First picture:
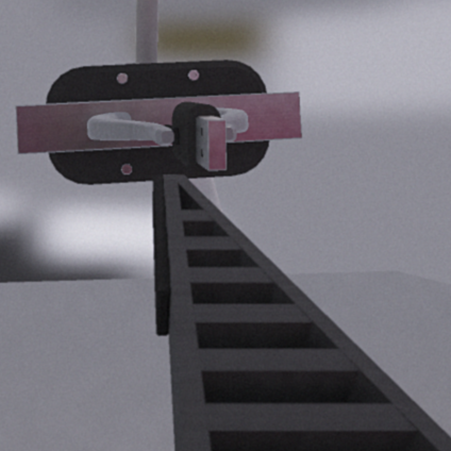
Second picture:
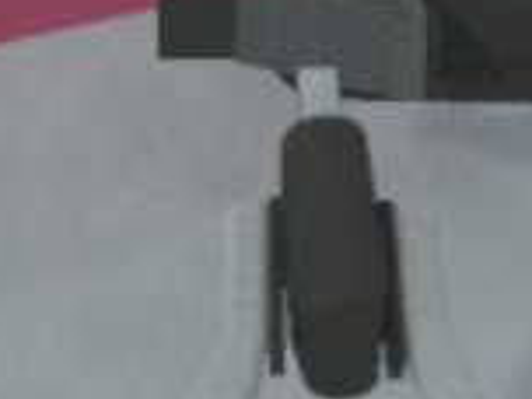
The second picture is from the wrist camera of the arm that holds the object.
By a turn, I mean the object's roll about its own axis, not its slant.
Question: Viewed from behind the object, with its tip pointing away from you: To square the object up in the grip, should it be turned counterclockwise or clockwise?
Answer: clockwise
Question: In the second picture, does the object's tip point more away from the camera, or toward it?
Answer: away
